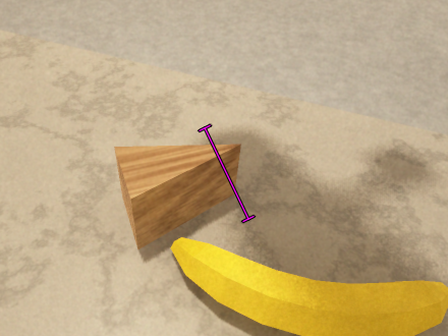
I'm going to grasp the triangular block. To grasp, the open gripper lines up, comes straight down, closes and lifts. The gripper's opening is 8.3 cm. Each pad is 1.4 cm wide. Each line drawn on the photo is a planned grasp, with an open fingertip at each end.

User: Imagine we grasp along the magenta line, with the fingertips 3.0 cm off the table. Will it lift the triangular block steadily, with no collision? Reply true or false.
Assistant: true
